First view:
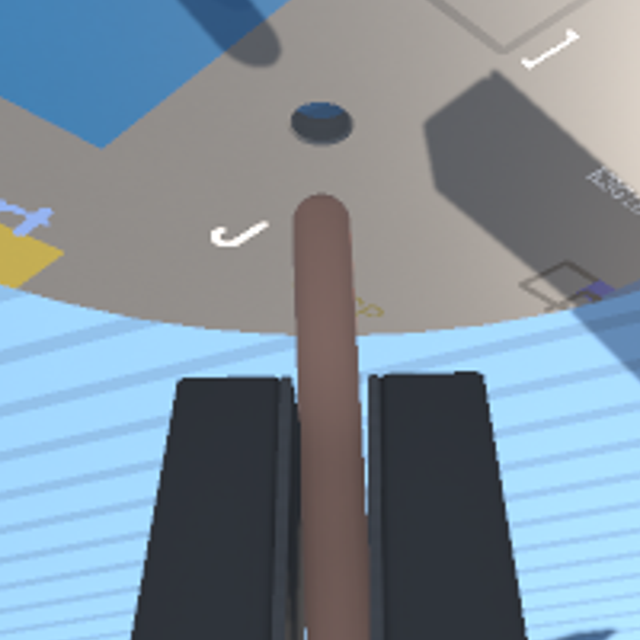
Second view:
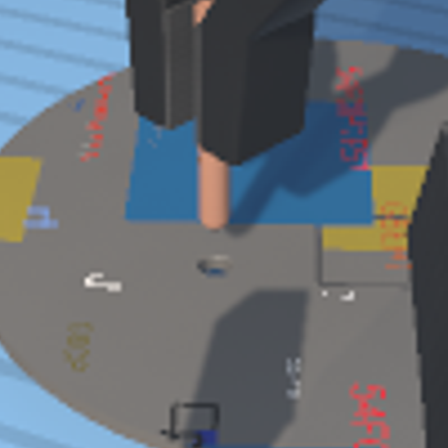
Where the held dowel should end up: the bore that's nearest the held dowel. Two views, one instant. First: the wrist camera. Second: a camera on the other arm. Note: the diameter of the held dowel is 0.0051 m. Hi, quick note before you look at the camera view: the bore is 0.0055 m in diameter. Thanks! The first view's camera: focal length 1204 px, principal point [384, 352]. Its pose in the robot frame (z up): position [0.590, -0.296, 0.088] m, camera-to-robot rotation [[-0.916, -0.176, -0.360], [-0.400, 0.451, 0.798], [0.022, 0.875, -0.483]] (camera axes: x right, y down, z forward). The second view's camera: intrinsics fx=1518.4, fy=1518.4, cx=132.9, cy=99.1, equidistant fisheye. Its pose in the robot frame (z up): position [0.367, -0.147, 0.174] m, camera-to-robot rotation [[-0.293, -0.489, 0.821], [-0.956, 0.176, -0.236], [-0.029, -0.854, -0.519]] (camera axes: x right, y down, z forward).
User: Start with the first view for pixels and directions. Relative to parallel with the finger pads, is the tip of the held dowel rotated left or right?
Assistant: left
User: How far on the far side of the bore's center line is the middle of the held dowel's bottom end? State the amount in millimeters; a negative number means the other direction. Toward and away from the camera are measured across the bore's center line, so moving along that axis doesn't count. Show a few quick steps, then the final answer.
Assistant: The first view: tip at [320, 199], bore at [320, 124]
The second view: tip at [214, 226], bore at [215, 265]
Let g be the gap along the axis, d the offset away from the first view's camera, and s the offset to the right in the first view
s ≈ 0.0 mm
In the first view it looks 6.4 mm out along the axis: 0.77 g + 0.64 d = 6.4
In the second view it looks 6.4 mm out along the axis: 0.79 g - 0.4 d - 0.46 s = 6.4
Solving: g = 8.2 mm, d = 0.2 mm
So: 0.2
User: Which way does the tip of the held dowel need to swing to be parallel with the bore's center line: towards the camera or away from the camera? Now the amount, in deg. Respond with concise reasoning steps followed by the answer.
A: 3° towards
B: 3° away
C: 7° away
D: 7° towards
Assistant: If it were straight, the held dowel would be seen about 54° from end-on
It's seen about 57° from end-on
Its back end leans 57 - 54 = 3° away from the camera, so its tip points towards the camera
So: B
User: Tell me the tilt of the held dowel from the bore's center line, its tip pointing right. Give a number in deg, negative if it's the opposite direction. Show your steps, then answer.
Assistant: Tip at [320, 199]
30 mm back along its center line: [334, 528]
If it were straight, that would be at [319, 522]
The difference has a component of 16.1 px right
At about 13.16 px/mm, that's 16.1 / 13.16 = 1.2 mm
Its back end leans asin(1.2 / 30) = 2° that way, so its tip points left
So: -2
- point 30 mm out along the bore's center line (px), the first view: [319, 423]
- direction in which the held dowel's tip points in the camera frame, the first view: [-0.06, -0.90, 0.44]
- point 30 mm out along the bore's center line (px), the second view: [215, 114]
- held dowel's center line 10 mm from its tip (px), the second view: [214, 178]
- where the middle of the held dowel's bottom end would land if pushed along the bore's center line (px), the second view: [214, 265]
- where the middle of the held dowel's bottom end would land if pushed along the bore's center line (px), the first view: [320, 125]
